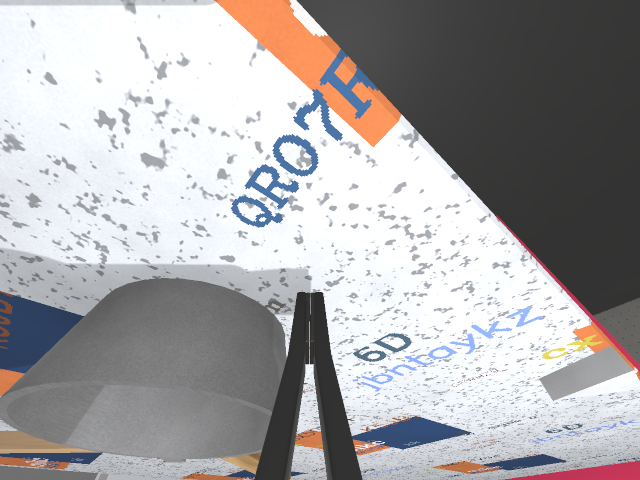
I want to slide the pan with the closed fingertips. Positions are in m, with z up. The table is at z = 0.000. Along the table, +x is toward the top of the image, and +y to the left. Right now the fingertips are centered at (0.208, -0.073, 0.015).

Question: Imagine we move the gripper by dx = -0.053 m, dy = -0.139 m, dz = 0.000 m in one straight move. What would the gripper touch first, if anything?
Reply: Nothing
